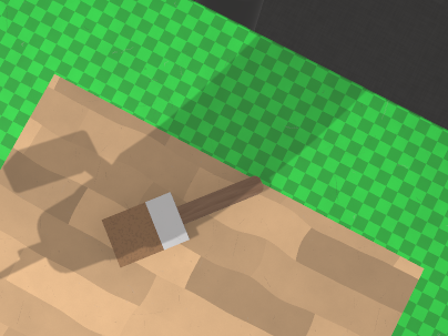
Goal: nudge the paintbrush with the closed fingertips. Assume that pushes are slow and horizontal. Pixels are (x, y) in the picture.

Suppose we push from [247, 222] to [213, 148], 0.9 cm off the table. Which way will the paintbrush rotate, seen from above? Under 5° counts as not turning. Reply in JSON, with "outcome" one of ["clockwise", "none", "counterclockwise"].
{"outcome": "counterclockwise"}
